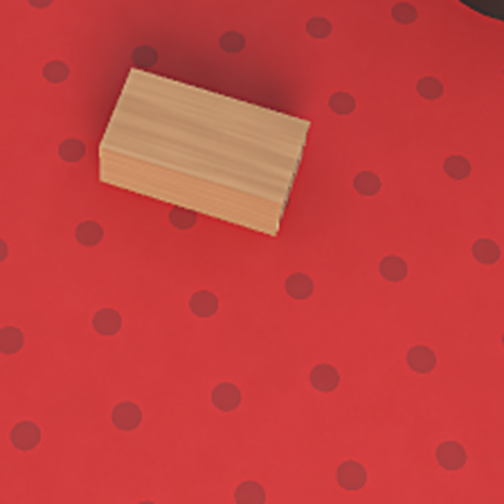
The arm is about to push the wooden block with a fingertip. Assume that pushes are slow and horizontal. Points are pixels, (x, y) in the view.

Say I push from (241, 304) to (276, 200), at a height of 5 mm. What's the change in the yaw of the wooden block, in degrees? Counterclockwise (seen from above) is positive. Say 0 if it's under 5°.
42
